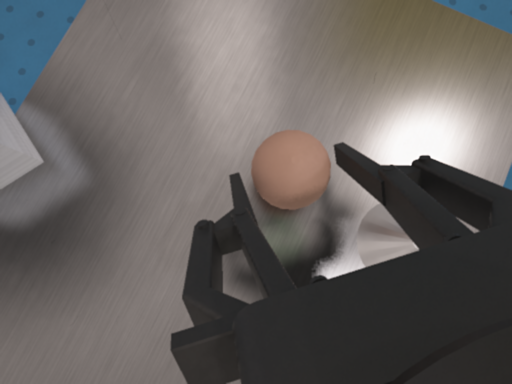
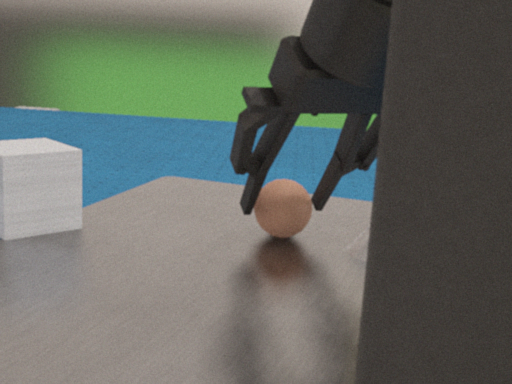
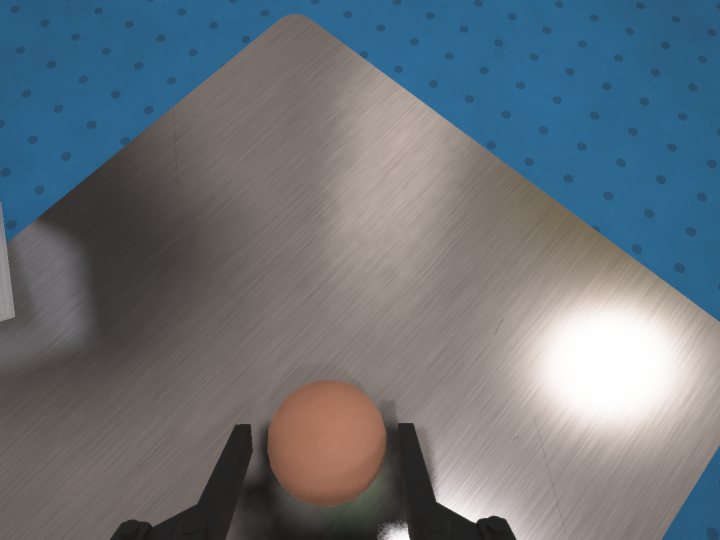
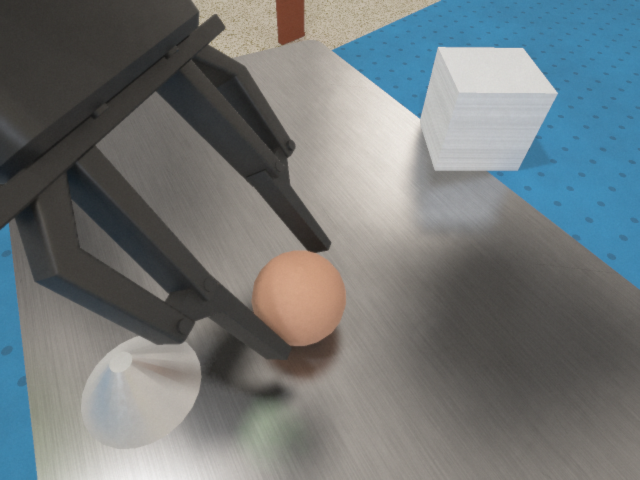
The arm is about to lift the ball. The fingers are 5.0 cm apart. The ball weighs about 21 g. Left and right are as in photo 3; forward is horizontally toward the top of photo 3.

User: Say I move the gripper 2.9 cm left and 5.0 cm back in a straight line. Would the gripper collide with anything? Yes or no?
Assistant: Yes
